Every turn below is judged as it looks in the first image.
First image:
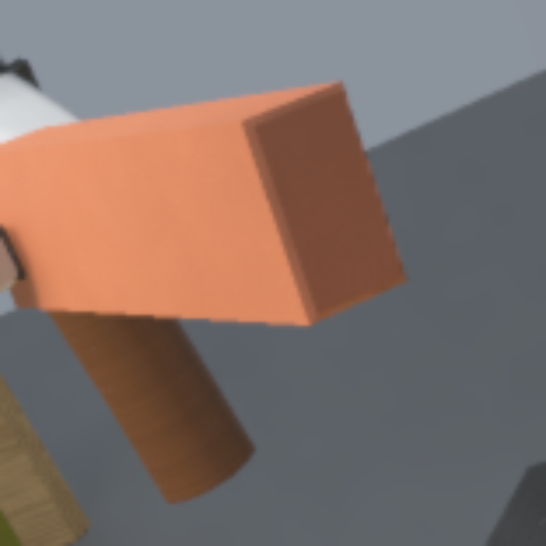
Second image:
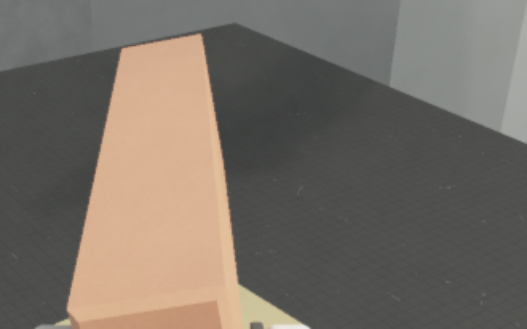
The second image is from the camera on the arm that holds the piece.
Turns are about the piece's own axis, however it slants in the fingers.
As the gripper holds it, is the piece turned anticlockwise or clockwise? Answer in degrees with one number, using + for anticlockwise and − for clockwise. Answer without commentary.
-11
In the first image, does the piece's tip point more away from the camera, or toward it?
toward
